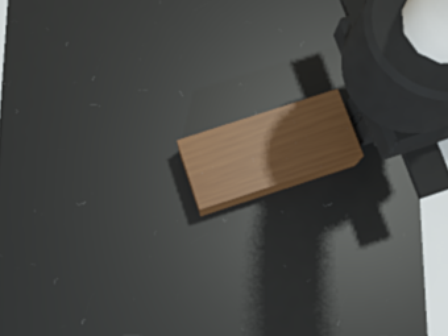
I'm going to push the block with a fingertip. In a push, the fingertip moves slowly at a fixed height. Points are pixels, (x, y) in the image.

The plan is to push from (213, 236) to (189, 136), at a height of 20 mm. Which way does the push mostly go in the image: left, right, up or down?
up

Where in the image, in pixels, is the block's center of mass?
(268, 153)

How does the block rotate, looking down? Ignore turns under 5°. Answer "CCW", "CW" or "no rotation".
CW
